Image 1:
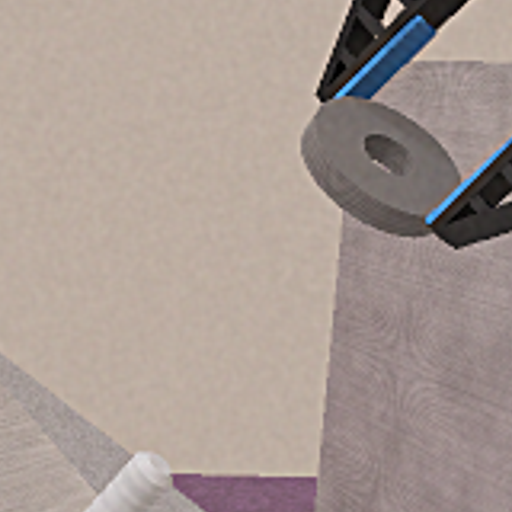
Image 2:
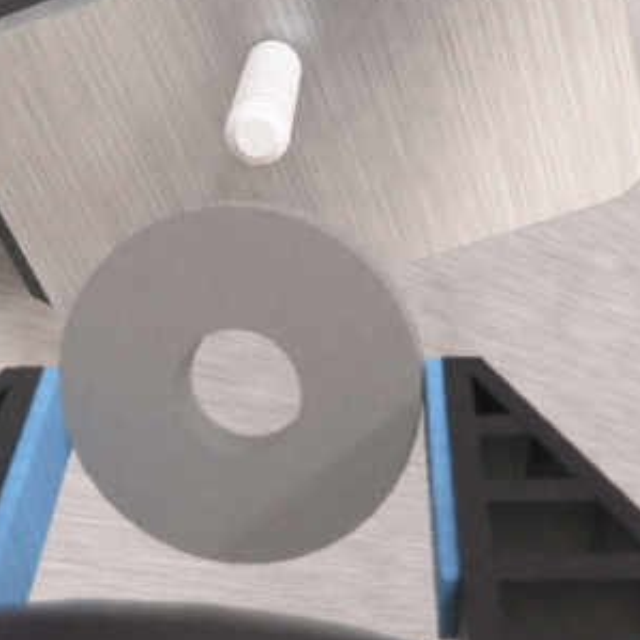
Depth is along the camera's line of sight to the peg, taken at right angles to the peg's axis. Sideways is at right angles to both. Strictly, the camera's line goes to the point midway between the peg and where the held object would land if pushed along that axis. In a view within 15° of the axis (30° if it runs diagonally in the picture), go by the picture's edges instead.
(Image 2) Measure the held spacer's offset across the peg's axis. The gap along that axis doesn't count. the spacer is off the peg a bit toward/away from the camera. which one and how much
toward, 4.3 mm
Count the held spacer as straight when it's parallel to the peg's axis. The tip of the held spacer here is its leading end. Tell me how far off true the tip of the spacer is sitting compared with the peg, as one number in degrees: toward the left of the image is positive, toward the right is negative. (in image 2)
-9.8°
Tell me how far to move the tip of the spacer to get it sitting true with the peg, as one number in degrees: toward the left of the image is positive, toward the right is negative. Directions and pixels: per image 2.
9.8°
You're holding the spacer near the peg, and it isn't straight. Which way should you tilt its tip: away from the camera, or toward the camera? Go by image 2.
toward
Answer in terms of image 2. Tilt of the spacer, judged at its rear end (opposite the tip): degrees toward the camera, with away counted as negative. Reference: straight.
16.1°
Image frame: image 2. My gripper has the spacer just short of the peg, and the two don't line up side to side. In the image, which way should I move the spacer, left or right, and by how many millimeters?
Left, 5.1 mm
